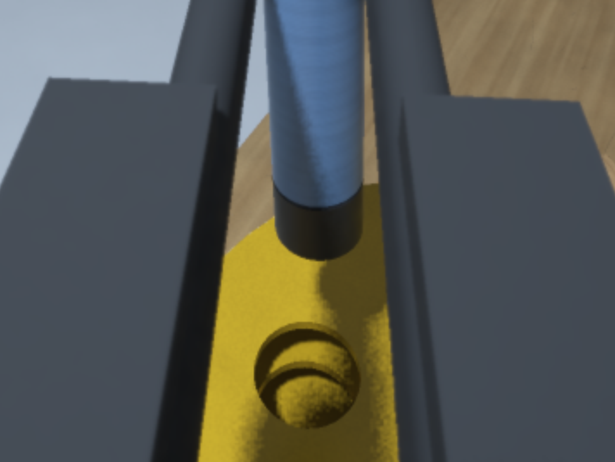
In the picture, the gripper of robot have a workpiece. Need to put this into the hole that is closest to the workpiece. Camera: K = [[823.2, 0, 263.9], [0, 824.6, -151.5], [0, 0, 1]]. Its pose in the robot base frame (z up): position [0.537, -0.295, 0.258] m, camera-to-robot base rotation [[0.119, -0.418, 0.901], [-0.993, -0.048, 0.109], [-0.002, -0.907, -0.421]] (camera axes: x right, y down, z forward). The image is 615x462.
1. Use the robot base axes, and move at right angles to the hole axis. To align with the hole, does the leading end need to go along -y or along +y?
+y
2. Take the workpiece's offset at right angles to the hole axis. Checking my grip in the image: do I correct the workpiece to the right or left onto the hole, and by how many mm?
Left, 1.5 mm
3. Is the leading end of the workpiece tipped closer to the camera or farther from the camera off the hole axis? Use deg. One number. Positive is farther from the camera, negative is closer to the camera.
-1
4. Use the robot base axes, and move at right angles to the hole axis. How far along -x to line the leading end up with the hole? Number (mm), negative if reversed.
3.6
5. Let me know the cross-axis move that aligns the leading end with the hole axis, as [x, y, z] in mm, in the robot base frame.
[-3.6, 1.4, 0.0]
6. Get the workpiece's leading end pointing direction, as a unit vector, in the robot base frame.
[-0.02, -0.04, -1.00]
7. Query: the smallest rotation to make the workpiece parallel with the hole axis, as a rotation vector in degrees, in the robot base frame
[3, -1, 0]
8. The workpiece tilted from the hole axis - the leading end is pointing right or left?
right
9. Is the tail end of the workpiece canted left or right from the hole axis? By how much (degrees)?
left, 2 deg
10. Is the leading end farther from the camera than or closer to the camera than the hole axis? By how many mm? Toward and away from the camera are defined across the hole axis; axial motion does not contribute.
farther, 3.5 mm
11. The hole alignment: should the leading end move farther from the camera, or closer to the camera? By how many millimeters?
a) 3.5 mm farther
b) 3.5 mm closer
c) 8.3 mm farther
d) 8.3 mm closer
b
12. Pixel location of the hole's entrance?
[307, 372]
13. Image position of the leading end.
[319, 226]
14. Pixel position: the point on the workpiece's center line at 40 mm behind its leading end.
[315, 64]
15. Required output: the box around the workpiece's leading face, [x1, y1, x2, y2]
[280, 196, 358, 260]
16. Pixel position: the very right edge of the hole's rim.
[360, 376]
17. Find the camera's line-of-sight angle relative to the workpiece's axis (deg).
42 deg
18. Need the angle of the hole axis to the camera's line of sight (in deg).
33 deg
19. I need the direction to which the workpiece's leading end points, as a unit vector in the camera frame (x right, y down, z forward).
[0.04, 0.92, 0.40]
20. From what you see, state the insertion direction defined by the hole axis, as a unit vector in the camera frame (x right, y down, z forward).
[0.00, 0.91, 0.42]
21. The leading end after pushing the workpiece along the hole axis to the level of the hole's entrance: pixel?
[314, 356]
